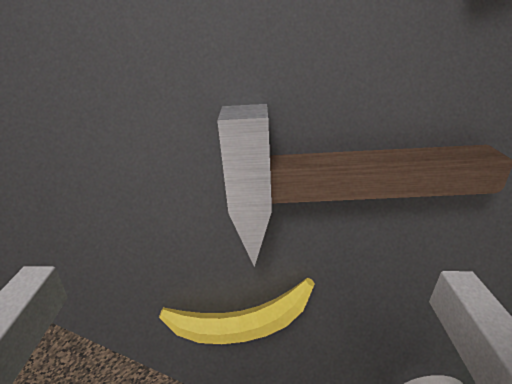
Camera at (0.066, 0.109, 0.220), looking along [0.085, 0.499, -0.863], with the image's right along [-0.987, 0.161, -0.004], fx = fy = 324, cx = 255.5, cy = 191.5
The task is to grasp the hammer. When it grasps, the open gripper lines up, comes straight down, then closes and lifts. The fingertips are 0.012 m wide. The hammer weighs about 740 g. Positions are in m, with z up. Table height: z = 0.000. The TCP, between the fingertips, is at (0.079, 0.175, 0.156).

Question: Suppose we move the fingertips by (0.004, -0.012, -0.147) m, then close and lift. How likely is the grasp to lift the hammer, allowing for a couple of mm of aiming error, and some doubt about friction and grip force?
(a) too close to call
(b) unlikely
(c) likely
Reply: a

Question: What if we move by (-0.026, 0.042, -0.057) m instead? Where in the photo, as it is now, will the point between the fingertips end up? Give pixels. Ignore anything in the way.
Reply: (319, 252)

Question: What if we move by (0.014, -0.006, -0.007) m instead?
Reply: (198, 258)
